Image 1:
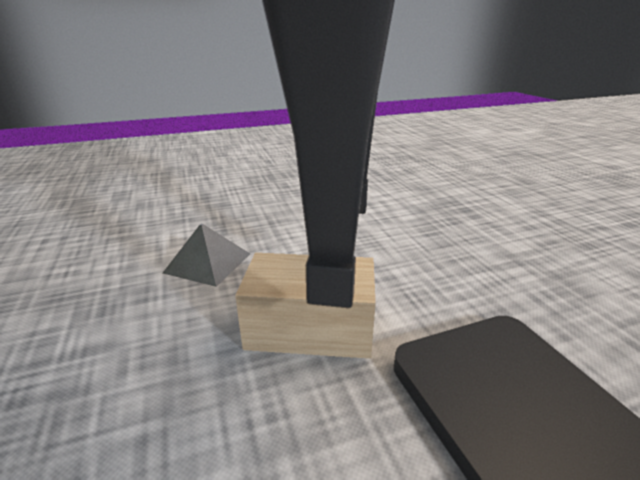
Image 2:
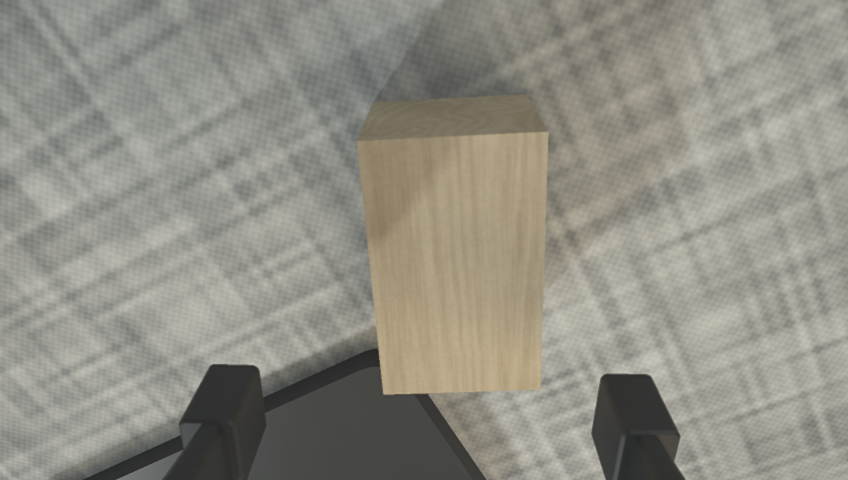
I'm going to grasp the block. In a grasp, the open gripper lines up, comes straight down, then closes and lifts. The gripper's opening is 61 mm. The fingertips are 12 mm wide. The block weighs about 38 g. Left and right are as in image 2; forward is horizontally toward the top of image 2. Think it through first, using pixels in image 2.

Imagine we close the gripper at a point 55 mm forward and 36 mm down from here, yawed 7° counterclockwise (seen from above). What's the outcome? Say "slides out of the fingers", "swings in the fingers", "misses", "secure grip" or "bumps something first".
Open fingertips: (281, 75) and (587, 42)
Their height above the table: 15 mm
Way in: clear.
Between the pads: nothing. They close 4 mm to the side of it.
Answer: misses
